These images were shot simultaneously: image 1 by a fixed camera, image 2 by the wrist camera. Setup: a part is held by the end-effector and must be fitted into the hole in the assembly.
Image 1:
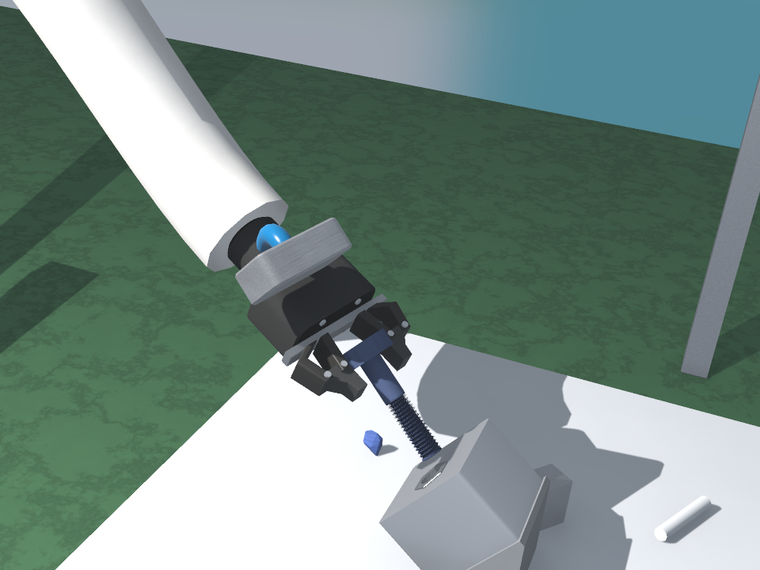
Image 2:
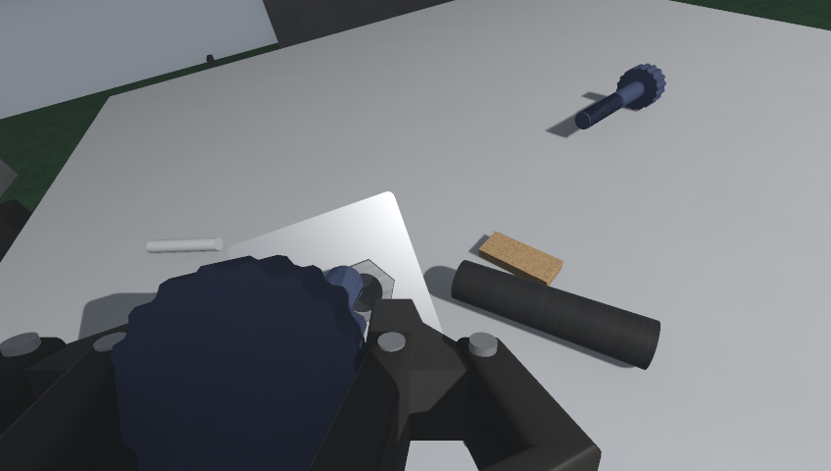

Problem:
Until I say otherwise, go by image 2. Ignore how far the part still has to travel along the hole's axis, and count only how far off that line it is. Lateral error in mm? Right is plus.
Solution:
-7.9 mm
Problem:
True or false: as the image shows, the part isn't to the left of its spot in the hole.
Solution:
False
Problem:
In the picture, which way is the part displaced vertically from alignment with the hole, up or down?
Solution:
Up
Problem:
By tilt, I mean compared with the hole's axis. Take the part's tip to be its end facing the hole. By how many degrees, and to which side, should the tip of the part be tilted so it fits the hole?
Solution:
10° to the left
